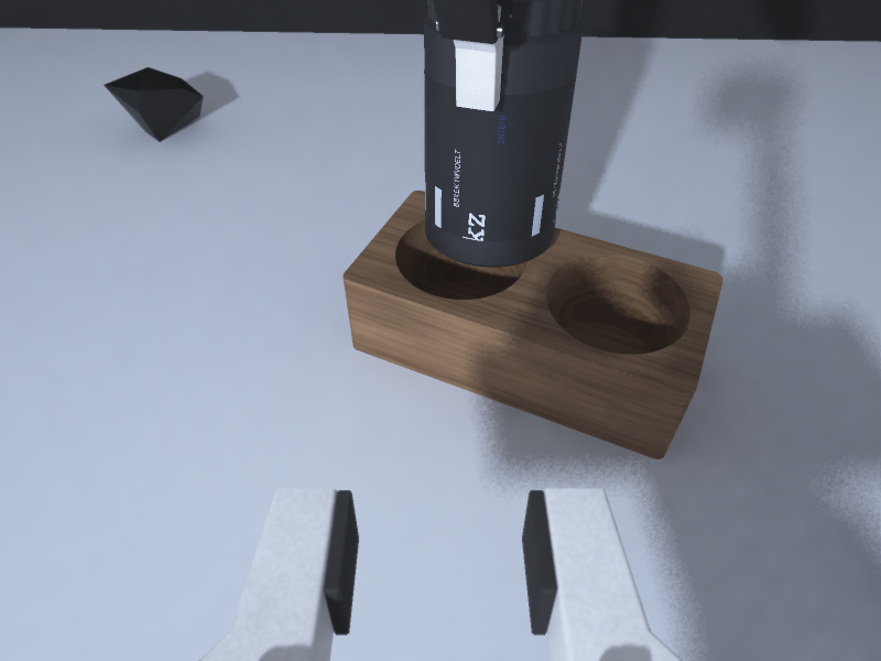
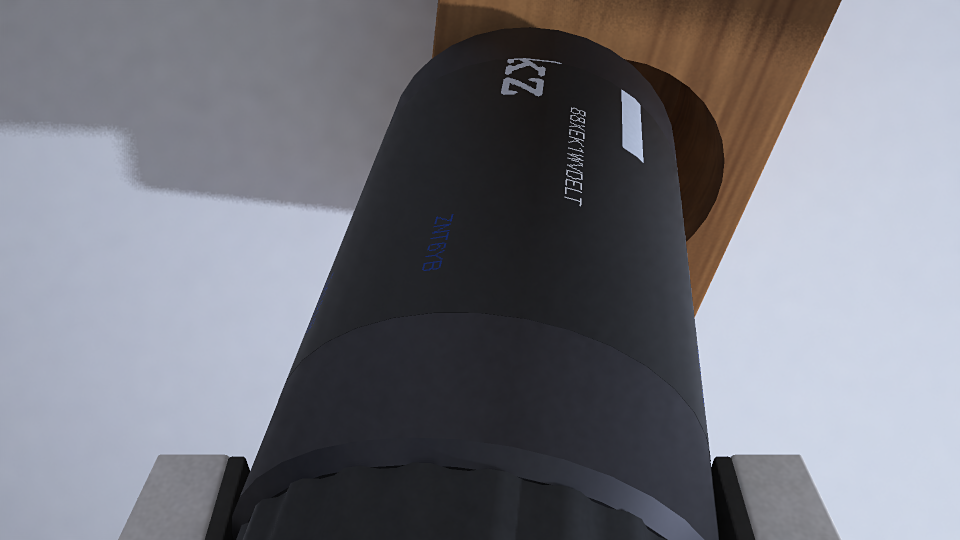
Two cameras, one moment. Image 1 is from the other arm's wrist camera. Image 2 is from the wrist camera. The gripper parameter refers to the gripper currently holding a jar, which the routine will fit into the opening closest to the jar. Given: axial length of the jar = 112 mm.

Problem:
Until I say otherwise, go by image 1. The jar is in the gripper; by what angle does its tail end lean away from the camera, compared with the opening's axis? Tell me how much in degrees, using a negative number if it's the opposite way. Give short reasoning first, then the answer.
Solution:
Leading end at (488, 233)
50 mm back along its center line: (495, 137)
If it were straight, that would be at (495, 144)
The difference has a component of 7.8 px farther from the camera
At about 1.19 px/mm, that's 7.8 / 1.19 = 6.6 mm
Its tail end leans asin(6.6 / 50) = 8° that way, so its leading end points closer to the camera
=> +8
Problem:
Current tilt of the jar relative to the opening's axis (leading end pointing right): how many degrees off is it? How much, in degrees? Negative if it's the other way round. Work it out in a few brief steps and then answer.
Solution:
Leading end at (488, 233)
50 mm back along its center line: (495, 137)
If it were straight, that would be at (495, 144)
The difference has a component of 0.0 px left
At about 2.25 px/mm, that's 0.0 / 2.25 = 0.0 mm
Its tail end leans asin(0.0 / 50) = 0° that way
=> 0
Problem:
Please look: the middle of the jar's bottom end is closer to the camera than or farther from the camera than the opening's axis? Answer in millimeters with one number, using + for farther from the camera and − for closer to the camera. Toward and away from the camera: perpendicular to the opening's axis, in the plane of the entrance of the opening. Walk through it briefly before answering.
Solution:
Image 1: leading end at (488, 233), opening at (461, 253)
Image 2: leading end at (529, 157), opening at (585, 184)
Let g be the gap along the axis, d the offset away from image 1's camera, and s the offset to the right in image 1
s ≈ 13.1 mm
In image 1 it looks 10.3 mm out along the axis: 0.76 g + 0.65 d - 0.02 s = 10.3
In image 2 it looks -11.2 mm across the axis (right is positive): -1.0 d + 0.02 s = -11.2
Solving: g = 4.1 mm, d = 11.5 mm
=> +11.5
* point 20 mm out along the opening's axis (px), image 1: (462, 220)
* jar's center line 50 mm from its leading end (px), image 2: (507, 316)
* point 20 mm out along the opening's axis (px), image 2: (595, 236)
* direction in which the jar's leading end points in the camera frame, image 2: [0.13, -0.67, 0.73]
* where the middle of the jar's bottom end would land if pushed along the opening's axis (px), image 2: (528, 148)
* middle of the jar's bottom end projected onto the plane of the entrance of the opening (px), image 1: (488, 239)
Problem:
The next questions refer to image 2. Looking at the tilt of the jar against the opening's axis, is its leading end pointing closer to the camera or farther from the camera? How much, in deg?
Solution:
0°
